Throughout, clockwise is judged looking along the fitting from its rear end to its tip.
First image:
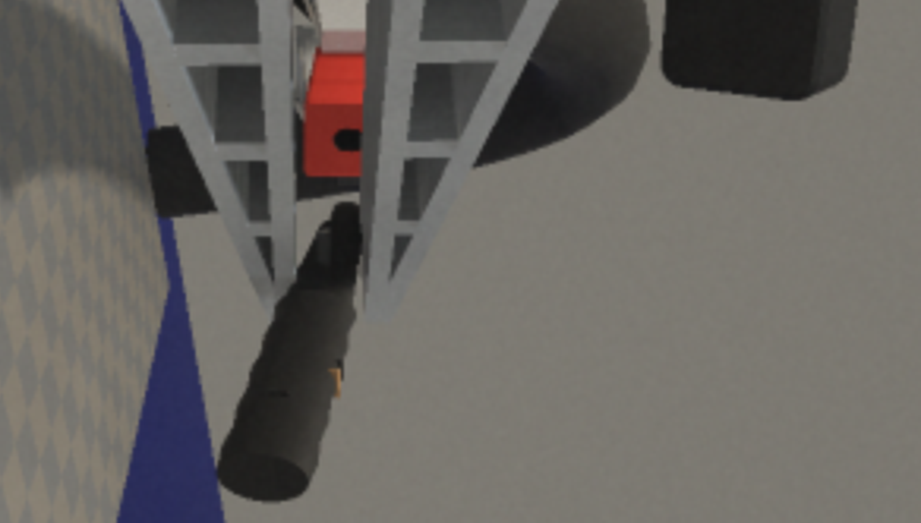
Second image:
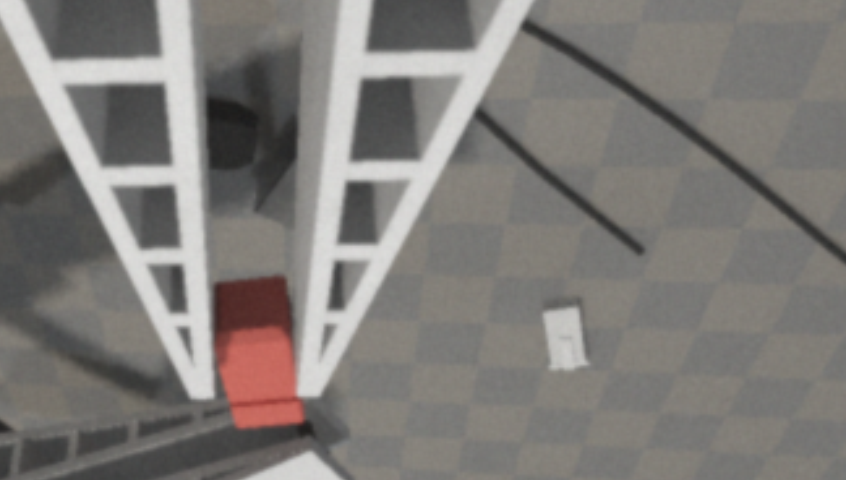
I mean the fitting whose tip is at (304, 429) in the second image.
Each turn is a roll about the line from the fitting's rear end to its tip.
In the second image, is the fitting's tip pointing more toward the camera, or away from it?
Toward
